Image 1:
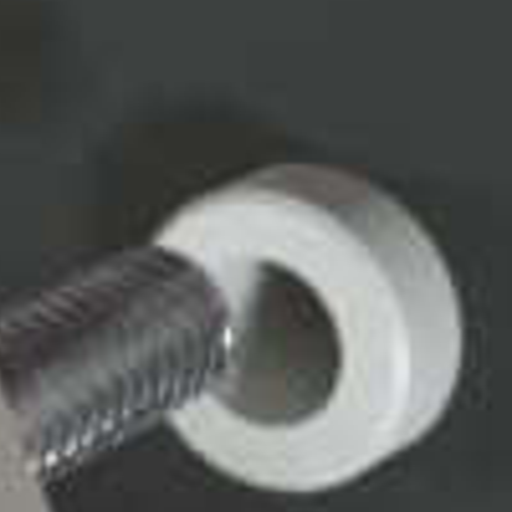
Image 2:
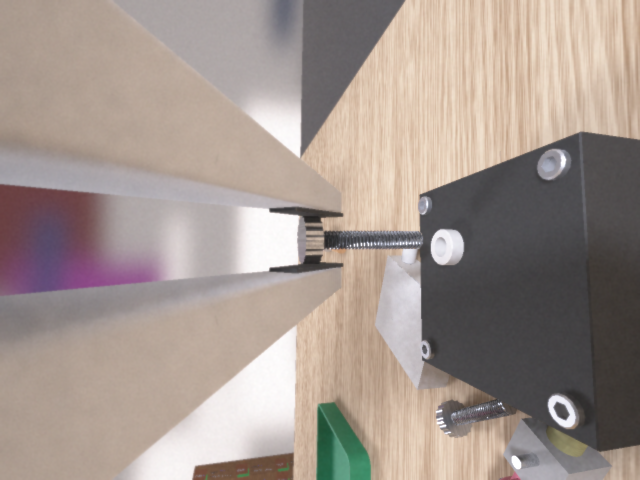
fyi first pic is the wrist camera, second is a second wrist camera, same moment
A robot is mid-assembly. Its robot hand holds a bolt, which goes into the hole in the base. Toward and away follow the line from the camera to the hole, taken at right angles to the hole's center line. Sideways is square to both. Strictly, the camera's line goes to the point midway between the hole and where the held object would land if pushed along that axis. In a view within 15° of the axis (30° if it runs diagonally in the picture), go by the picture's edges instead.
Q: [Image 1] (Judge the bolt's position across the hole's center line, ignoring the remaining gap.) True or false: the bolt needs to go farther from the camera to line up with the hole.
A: True

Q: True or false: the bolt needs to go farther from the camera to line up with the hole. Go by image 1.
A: True

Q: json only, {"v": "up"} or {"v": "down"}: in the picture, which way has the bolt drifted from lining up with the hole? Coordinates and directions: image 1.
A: {"v": "up"}

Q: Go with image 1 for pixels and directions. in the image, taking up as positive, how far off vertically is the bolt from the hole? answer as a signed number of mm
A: +2 mm

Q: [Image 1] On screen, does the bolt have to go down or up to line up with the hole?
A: Down
